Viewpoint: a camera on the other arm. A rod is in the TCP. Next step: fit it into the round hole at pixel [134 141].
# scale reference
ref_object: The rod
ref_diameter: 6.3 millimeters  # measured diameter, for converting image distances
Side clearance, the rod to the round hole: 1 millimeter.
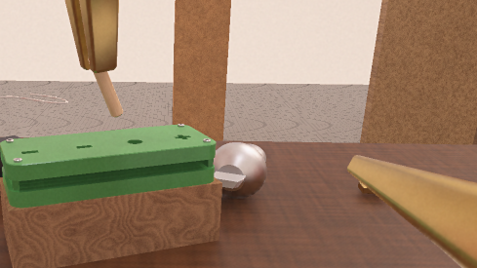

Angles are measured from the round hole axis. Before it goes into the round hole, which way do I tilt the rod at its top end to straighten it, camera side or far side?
Far side
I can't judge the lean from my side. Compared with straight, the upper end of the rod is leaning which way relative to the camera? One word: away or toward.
toward
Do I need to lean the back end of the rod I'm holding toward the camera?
No.
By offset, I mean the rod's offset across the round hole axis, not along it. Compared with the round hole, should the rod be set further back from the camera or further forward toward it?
Further back
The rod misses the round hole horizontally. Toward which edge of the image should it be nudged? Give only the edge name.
right
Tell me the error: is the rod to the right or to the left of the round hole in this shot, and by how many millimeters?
To the left, 8.4 millimeters
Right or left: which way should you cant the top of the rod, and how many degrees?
Right, 19.2 degrees
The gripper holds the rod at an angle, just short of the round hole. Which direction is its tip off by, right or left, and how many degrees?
Right, 19.2 degrees
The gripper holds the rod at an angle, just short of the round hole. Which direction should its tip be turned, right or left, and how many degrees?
Left, 19.2 degrees
